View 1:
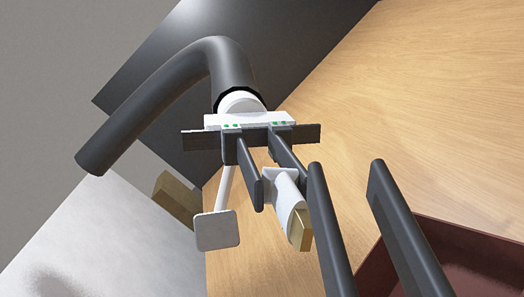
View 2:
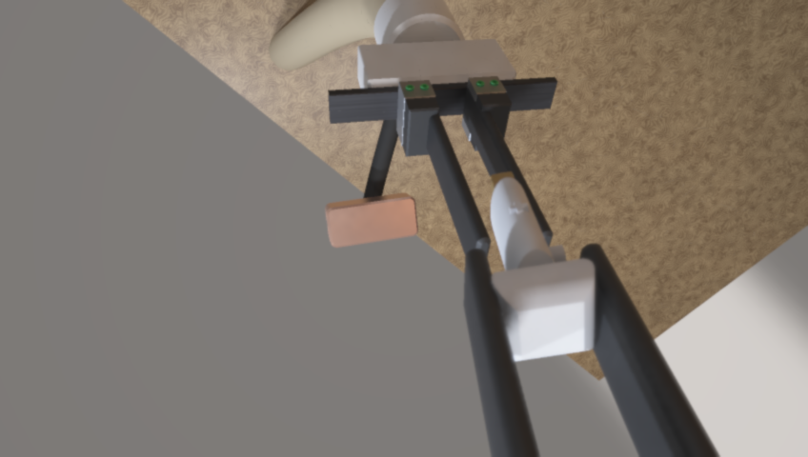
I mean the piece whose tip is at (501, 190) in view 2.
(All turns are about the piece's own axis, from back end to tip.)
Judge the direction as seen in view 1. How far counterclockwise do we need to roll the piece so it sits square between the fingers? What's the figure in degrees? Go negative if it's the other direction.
8
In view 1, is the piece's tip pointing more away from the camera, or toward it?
Toward
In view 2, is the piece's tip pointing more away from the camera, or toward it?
Away
